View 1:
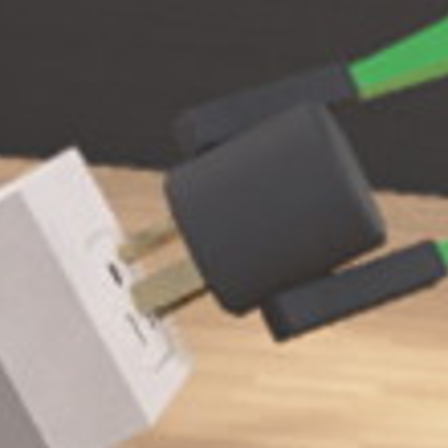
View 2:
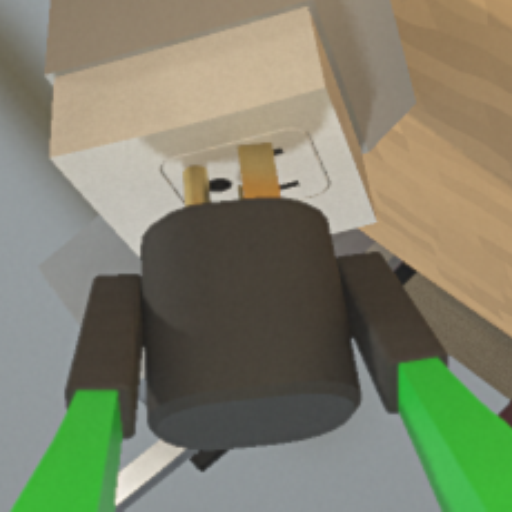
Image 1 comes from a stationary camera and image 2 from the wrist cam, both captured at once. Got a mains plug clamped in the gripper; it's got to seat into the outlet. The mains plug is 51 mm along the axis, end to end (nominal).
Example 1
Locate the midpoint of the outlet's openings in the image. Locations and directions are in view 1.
[129, 299]

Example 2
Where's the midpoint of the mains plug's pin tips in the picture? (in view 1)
[131, 282]

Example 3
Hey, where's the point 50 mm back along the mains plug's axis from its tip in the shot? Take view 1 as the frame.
[350, 171]

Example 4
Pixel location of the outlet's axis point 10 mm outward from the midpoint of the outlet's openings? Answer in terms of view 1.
[172, 276]

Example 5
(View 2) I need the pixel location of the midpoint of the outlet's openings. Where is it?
[247, 178]

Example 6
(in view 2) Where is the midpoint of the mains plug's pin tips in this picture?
[226, 167]

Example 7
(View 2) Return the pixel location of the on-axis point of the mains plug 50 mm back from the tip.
[255, 421]

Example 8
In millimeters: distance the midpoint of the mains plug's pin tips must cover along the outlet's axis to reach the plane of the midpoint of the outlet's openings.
0.6 mm

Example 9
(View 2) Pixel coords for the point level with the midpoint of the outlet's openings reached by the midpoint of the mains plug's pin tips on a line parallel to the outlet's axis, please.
[226, 165]

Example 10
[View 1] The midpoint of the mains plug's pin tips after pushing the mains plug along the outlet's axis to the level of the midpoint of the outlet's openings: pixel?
[129, 283]

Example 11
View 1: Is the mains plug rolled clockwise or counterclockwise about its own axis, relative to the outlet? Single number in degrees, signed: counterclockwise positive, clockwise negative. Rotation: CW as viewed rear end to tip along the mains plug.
-17

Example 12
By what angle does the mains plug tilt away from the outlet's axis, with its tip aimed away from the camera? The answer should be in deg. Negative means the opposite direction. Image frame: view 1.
-3

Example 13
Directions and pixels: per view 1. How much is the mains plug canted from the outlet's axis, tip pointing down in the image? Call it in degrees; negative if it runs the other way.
-1

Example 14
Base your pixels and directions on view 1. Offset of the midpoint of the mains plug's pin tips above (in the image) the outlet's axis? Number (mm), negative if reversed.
2.9

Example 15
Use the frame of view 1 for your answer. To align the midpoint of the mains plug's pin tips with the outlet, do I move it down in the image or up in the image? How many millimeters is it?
down, 2.9 mm

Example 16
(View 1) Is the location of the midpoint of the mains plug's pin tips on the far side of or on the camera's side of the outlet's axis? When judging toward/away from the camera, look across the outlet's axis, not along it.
far side

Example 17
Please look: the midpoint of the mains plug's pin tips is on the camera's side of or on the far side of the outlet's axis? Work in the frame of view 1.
far side
